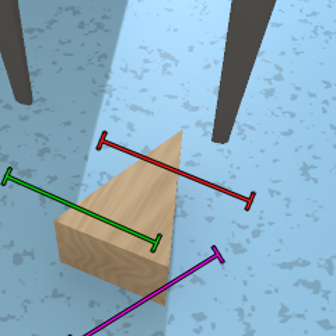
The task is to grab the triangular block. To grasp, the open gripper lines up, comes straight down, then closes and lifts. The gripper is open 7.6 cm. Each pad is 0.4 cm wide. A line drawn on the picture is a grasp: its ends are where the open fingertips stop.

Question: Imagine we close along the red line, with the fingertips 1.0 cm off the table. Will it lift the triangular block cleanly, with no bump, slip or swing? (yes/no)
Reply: yes
